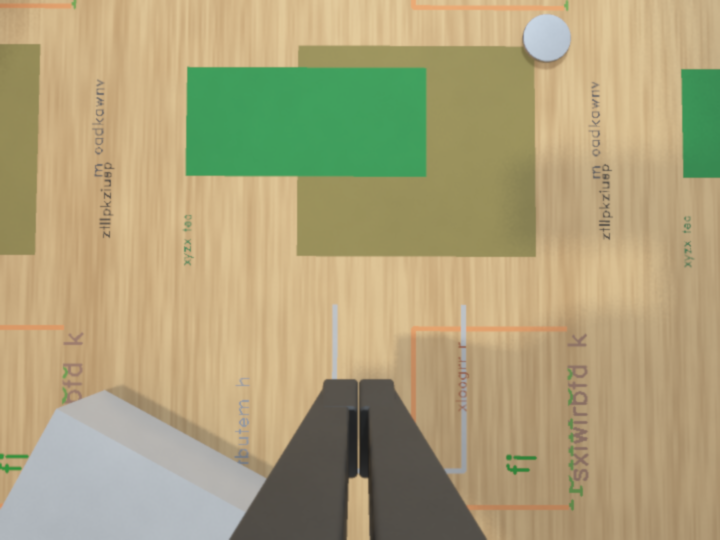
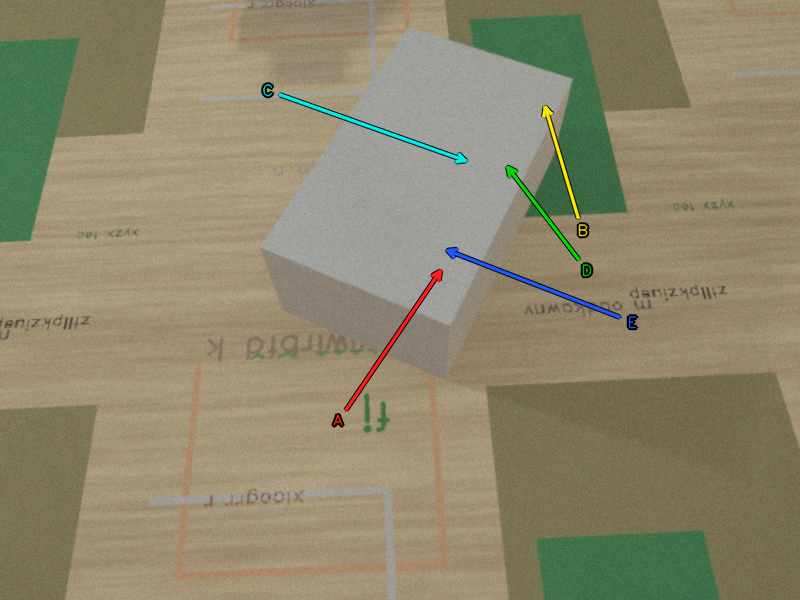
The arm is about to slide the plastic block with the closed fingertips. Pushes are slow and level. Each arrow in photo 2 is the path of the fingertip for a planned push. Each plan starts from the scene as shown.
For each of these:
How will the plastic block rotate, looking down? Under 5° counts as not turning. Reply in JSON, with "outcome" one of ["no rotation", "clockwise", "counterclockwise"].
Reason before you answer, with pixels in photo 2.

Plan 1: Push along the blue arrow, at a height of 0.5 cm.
Center of mass: (425, 195)
Path: (619, 317) to (447, 250)
Looking along the push, its line passes 0.7 cm left of the center of mass.
Pushing on the left turns it clockwise.
Answer: {"outcome": "clockwise"}

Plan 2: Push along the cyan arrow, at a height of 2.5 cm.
Center of mass: (425, 195)
Path: (280, 94) to (465, 160)
Looking along the push, its line passes 1.1 cm left of the center of mass.
Pushing on the left turns it clockwise.
Answer: {"outcome": "clockwise"}
